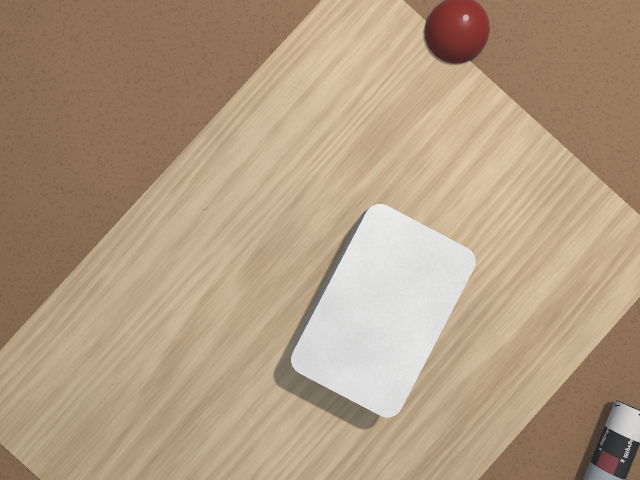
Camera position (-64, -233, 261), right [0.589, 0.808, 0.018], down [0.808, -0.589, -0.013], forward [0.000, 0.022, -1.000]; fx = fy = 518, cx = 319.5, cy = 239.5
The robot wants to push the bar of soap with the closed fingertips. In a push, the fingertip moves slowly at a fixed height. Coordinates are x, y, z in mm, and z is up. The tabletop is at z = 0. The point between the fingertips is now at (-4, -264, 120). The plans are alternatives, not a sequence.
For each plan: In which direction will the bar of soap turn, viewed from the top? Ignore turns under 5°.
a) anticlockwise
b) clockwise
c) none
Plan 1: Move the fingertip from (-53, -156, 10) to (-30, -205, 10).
c
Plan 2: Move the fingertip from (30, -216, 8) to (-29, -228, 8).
b
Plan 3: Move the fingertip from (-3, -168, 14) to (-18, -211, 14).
a
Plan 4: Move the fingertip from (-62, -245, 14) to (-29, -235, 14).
a
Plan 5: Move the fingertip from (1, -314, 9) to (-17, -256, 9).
c
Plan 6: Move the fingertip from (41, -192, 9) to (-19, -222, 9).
c
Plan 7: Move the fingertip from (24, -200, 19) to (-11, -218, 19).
c
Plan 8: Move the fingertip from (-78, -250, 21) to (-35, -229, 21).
c
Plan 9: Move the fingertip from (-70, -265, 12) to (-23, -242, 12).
a
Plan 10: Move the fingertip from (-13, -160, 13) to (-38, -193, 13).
a
